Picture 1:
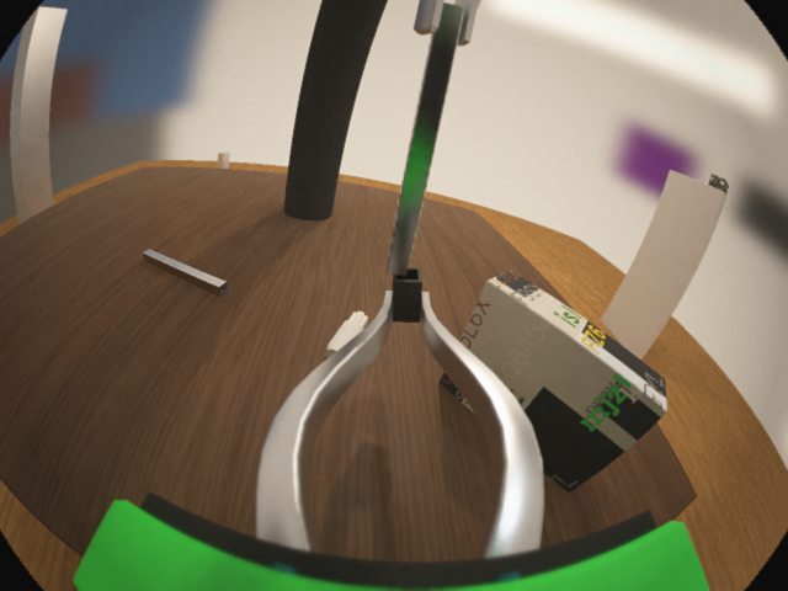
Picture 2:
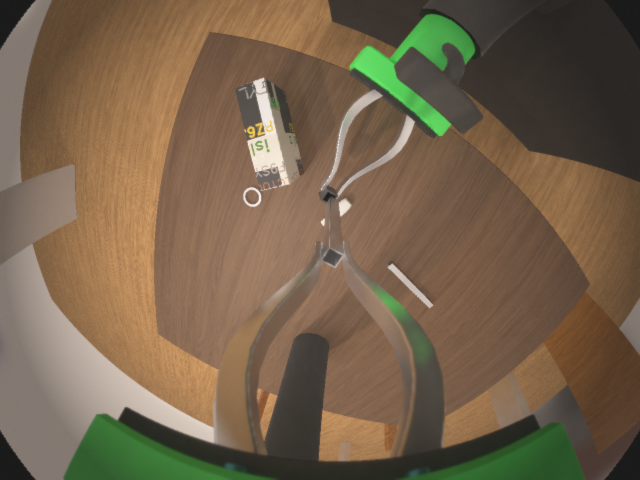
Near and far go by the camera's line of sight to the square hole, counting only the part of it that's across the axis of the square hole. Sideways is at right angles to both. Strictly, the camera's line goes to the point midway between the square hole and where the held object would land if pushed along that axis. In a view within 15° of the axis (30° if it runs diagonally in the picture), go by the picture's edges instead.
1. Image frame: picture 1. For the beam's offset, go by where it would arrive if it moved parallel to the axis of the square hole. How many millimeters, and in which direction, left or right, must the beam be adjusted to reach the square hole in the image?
5 mm, right

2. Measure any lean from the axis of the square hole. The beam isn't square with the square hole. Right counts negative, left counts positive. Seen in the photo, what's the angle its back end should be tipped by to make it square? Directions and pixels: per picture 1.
10°

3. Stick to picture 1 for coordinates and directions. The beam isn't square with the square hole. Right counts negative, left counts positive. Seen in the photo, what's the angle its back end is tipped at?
-10°

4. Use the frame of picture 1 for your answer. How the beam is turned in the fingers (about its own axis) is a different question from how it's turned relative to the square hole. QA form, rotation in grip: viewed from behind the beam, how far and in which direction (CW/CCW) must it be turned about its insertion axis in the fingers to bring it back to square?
30° CCW

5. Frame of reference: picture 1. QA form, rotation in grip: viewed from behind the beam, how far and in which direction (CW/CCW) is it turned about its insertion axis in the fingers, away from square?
30° CW

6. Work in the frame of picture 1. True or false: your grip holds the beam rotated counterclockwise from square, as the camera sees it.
False

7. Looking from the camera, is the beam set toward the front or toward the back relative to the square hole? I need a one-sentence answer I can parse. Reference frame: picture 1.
It is set toward the back.

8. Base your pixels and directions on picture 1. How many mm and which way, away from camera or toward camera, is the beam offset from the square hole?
3 mm away from the camera.

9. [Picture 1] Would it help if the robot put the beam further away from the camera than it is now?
No
